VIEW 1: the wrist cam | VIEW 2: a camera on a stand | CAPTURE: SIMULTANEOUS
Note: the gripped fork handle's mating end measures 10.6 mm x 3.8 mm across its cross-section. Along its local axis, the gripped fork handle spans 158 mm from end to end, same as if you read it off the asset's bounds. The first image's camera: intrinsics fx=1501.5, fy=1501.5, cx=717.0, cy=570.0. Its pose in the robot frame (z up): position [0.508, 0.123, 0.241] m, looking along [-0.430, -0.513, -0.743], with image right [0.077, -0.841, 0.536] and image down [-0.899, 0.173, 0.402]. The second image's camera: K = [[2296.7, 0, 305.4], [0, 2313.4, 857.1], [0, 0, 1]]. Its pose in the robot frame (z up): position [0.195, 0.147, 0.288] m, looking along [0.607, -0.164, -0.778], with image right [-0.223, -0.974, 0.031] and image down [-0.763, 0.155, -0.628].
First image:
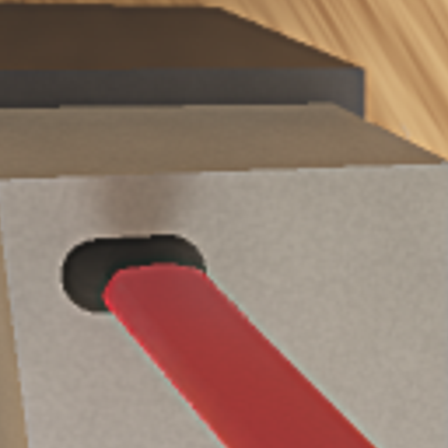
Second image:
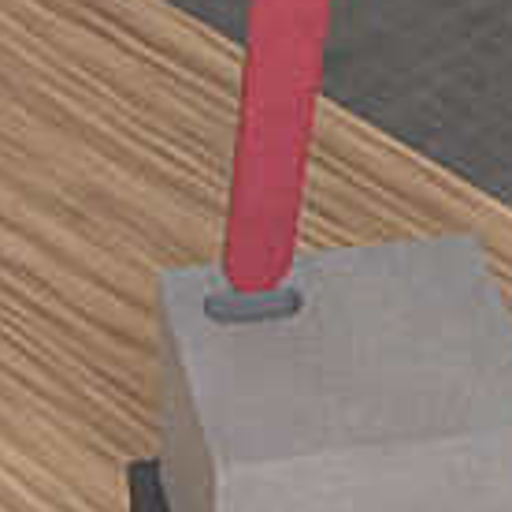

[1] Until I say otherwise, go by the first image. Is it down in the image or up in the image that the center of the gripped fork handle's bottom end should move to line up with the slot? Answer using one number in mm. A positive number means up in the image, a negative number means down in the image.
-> -0.4
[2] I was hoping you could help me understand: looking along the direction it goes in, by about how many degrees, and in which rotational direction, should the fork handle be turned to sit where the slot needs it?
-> 4° clockwise
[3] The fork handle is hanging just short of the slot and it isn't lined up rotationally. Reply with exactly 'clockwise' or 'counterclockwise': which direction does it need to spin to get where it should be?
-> clockwise
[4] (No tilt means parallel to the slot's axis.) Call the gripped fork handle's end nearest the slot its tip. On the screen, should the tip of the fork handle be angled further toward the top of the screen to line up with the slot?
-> No
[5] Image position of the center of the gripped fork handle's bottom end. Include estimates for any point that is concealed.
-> (144,276)
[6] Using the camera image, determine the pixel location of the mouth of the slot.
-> (135,274)
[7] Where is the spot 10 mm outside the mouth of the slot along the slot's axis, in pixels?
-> (159,299)
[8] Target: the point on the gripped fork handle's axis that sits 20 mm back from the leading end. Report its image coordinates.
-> (211,350)
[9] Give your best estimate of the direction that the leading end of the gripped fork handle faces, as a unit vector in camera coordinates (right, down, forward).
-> [-0.58, -0.48, 0.66]
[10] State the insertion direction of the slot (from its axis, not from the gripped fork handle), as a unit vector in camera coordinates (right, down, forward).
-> [-0.54, -0.40, 0.74]
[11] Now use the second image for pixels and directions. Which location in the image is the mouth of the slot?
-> (252,303)
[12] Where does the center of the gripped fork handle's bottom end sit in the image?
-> (254,286)
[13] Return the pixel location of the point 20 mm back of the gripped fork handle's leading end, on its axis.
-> (268,177)
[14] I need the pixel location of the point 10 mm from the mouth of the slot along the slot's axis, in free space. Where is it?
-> (253,246)
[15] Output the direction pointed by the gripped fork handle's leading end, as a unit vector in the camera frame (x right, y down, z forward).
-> [-0.11, 0.55, 0.83]
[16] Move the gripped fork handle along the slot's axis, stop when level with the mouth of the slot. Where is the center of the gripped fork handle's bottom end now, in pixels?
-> (254,301)
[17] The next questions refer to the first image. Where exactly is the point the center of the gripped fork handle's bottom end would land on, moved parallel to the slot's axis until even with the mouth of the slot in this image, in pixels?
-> (137,270)
